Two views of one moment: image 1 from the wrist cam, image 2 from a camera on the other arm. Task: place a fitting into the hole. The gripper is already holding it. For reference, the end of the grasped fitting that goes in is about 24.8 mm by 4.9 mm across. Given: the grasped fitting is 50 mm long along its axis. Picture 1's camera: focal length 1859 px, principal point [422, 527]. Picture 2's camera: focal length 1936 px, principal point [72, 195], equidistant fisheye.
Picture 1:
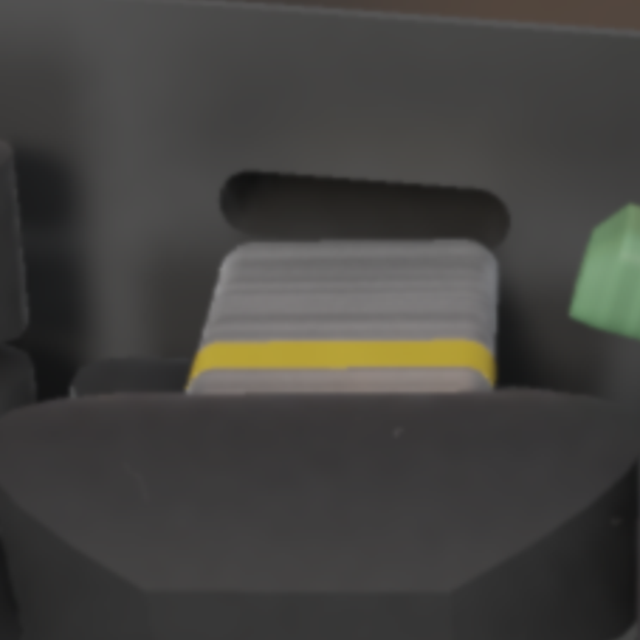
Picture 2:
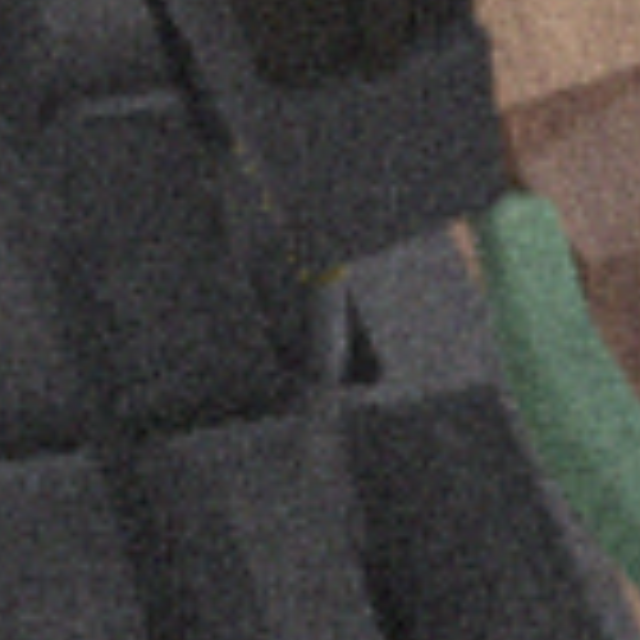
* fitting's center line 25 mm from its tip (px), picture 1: [335, 422]
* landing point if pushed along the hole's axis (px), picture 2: [290, 313]
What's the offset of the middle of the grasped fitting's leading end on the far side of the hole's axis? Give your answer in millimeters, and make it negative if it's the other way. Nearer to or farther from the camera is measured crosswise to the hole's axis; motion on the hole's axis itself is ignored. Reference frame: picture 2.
-1
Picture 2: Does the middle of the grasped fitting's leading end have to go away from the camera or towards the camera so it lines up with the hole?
away
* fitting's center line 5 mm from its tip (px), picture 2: [290, 278]
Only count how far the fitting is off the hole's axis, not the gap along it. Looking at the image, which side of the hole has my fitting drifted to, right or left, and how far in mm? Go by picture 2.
Left, 4 mm
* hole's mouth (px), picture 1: [363, 212]
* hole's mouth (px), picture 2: [330, 307]
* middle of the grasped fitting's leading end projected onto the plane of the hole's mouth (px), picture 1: [362, 260]
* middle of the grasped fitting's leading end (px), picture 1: [360, 264]
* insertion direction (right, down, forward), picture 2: [0.04, 0.75, 0.66]
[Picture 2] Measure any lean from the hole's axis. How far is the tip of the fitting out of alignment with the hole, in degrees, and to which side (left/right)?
2 degrees, right
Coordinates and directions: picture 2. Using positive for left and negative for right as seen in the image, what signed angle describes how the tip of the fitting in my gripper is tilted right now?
-2°
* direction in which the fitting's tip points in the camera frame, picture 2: [0.09, 0.71, 0.70]
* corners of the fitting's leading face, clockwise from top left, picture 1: [230, 242], [488, 239], [489, 285], [236, 288]
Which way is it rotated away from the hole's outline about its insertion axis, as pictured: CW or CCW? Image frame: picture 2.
CCW
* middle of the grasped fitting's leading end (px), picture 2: [290, 307]
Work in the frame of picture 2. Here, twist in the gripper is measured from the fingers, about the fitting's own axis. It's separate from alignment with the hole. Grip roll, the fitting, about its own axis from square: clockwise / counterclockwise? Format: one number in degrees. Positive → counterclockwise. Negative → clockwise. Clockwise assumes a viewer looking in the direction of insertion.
-1
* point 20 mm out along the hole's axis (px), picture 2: [340, 173]
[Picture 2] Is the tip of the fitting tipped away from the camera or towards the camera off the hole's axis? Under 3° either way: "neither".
away
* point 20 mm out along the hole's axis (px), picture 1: [329, 316]
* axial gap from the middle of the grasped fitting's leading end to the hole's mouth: 1 mm
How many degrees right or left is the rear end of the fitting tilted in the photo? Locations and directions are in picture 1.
4° right.
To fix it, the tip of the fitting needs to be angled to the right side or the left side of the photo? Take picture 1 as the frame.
It needs to be angled to the right side.
